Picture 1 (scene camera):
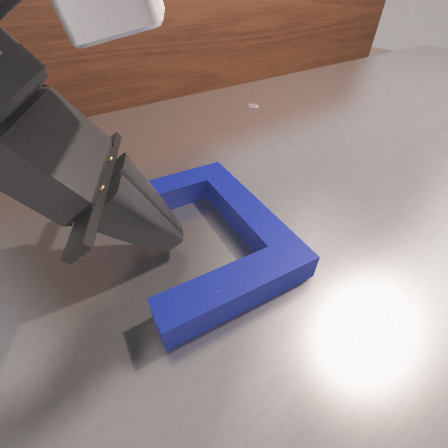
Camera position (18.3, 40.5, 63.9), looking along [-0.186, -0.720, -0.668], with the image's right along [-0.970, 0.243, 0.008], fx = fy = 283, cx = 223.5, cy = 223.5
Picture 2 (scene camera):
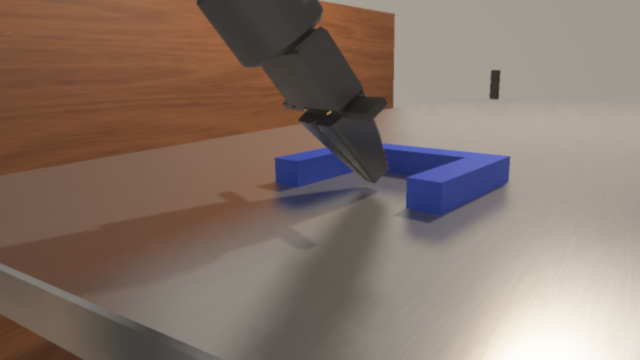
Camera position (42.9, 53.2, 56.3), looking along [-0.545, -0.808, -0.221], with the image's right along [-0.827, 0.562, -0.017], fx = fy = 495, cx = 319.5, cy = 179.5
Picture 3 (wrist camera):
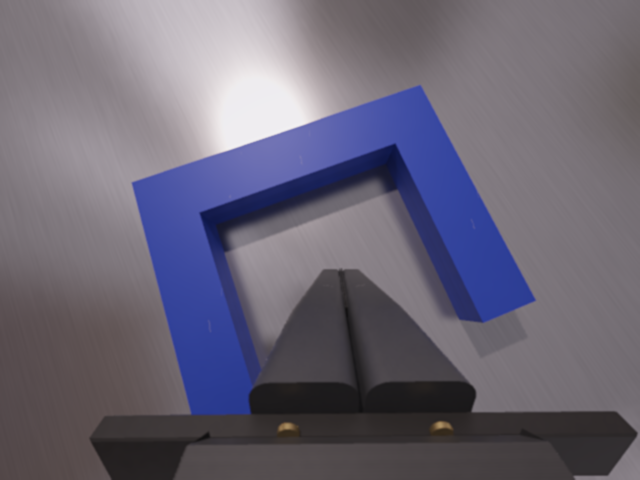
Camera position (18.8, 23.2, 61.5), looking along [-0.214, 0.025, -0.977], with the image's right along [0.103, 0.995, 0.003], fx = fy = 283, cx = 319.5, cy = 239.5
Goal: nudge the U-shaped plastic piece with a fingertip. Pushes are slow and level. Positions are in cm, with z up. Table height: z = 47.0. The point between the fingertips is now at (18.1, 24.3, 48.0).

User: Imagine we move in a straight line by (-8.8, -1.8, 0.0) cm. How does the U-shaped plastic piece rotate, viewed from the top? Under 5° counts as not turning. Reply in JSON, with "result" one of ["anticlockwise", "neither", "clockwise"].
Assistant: {"result": "neither"}
